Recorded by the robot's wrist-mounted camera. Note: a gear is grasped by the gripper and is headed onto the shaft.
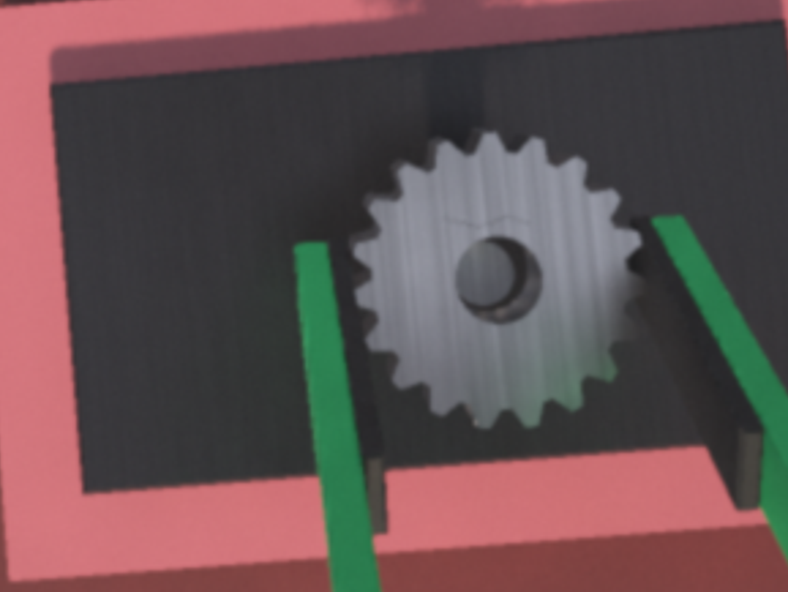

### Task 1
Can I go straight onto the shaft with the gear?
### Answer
Yes. It's lined up and straight, so push it straight on.
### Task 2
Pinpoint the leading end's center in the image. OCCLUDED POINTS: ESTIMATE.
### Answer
[486, 269]
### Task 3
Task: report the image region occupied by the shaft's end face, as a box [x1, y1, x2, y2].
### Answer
[450, 242, 513, 305]
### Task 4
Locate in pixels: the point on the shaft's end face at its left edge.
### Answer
[450, 273]
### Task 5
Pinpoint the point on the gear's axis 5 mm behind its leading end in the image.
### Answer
[493, 274]
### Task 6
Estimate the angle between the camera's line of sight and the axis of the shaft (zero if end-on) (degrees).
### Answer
12
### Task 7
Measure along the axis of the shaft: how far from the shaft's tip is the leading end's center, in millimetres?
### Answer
Can't tell exactly from nearly end-on: about 0 to 8 mm. A side view would help.
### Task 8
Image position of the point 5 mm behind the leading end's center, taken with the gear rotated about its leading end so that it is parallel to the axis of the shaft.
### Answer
[493, 274]
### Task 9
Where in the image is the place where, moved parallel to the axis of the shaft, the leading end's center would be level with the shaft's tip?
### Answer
[486, 268]
